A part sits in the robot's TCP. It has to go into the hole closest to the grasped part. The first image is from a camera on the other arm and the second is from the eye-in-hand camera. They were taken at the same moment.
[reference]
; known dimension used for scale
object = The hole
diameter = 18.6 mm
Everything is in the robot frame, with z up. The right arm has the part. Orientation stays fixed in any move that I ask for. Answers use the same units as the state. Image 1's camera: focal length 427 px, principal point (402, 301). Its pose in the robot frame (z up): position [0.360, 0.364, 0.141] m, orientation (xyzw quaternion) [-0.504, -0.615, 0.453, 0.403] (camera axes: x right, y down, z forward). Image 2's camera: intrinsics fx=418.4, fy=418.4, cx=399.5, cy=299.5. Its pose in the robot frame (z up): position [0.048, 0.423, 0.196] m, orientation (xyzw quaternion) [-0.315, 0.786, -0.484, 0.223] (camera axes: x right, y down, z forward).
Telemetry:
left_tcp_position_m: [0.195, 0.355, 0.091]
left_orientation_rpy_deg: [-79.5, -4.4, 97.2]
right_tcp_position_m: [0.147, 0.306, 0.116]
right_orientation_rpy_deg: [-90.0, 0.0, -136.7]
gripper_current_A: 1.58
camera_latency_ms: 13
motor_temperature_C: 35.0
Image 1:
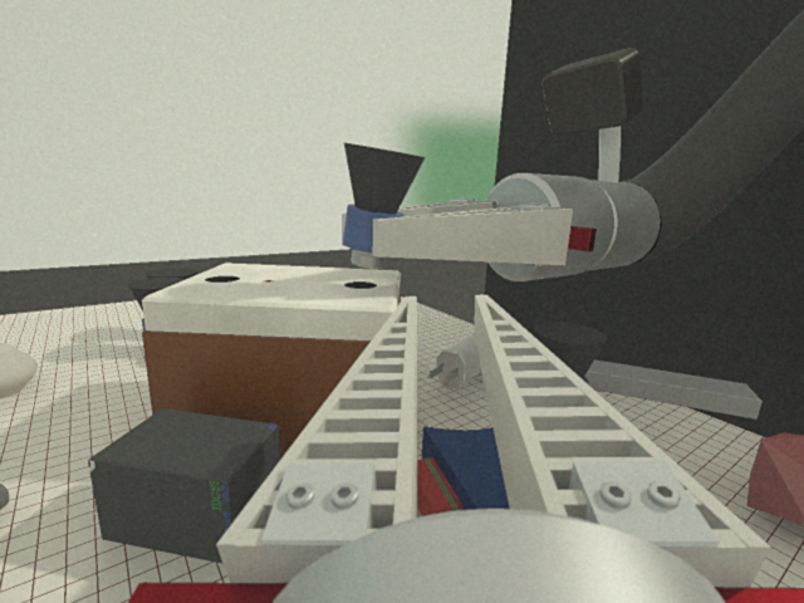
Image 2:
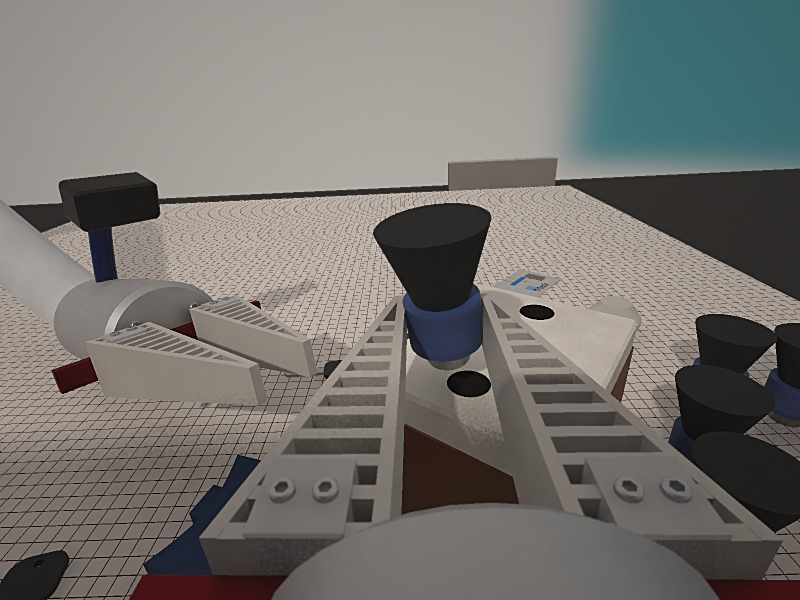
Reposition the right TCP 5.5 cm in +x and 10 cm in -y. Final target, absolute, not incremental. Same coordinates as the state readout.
[0.202, 0.206, 0.116]
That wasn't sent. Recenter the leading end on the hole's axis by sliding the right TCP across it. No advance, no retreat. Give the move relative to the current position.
[-0.006, -0.005, 0.000]
